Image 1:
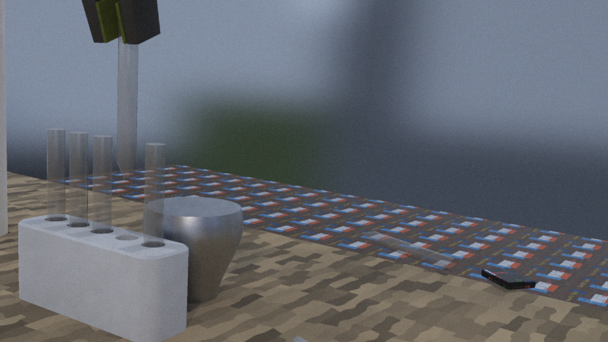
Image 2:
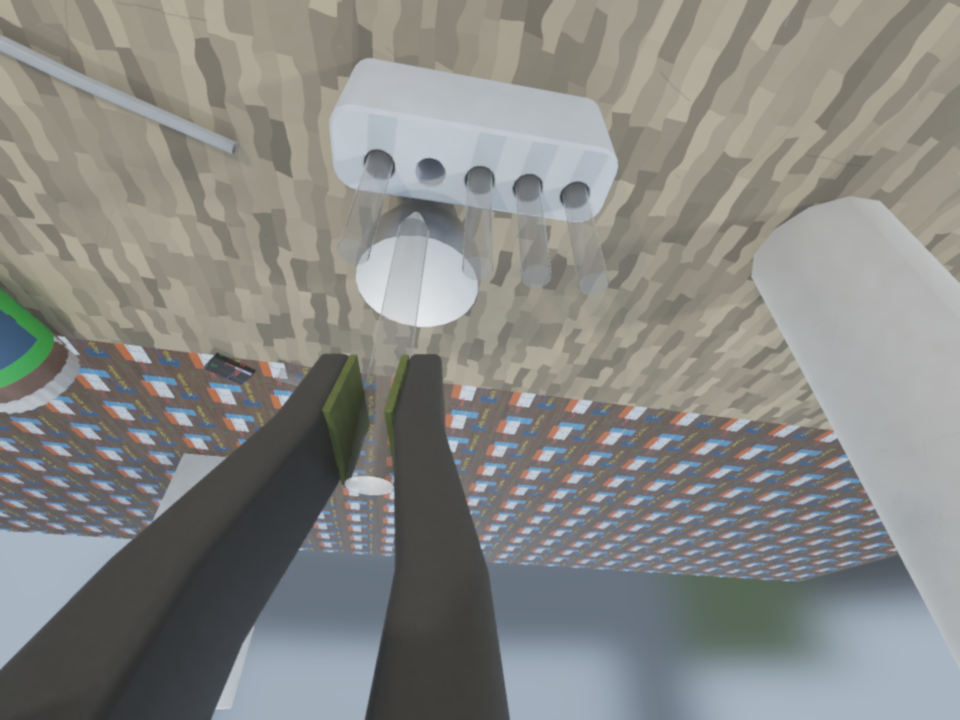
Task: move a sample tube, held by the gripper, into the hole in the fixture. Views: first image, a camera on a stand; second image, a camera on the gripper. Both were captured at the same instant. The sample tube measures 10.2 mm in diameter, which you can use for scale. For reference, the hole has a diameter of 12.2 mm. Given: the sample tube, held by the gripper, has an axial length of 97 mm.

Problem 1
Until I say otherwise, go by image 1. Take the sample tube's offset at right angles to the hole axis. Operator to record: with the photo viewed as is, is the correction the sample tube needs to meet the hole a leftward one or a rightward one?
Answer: Rightward
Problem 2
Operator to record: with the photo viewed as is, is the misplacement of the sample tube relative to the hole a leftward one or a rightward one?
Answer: Leftward
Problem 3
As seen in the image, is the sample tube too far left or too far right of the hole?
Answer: Too far left
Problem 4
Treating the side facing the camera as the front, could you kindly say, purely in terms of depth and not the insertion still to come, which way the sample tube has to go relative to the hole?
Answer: Toward the back
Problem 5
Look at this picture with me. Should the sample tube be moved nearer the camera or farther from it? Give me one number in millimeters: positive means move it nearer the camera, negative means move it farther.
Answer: -3.7 mm
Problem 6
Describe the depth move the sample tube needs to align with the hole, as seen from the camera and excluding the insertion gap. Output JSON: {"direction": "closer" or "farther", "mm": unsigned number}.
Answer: {"direction": "farther", "mm": 3.7}
